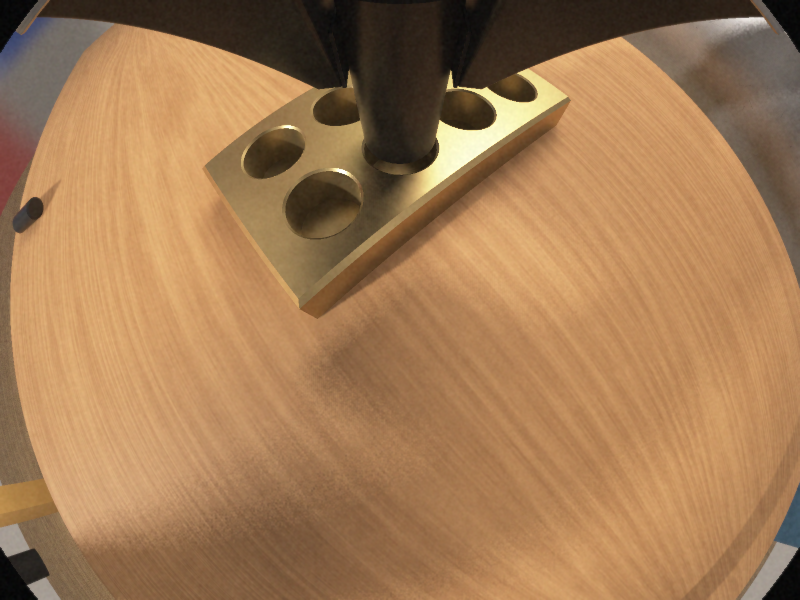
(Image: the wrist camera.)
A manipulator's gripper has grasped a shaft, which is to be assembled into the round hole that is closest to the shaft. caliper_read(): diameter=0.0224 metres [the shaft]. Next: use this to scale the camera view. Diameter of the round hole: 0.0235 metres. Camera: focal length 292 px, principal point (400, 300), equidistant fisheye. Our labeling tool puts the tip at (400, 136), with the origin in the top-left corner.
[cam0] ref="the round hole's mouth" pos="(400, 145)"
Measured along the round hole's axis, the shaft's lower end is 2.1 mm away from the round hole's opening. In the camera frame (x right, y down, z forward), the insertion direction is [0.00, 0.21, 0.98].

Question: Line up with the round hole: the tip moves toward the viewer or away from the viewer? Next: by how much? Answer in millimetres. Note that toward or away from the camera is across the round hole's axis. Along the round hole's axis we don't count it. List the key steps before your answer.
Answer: Tip at (400, 136), round hole at (400, 145)
Gap along the axis ≈ 2.1 mm
Pushed straight in, it lands at (400, 140)
Its miss has a component of 4.3 px away from the viewer
Scale that way ≈ 2.18 px/mm
Offset = 4.3 / 2.18 = 2.0 mm
Answer: 2.0 mm toward
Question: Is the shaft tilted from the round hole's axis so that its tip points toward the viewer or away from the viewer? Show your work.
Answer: If it were straight, the shaft would be seen about 44° from end-on
It's seen about 32° from end-on
Its top leans 44 - 32 = 12° toward the viewer, so its tip points away from the viewer
Answer: Away
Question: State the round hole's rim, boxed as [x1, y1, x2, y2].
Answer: [363, 121, 436, 173]
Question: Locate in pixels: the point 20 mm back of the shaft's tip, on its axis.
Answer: (400, 98)
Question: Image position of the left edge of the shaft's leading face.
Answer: (371, 137)
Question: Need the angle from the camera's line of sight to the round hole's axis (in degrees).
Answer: 42
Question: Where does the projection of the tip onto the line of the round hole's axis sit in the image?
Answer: (400, 141)
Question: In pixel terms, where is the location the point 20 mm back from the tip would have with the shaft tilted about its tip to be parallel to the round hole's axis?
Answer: (399, 88)
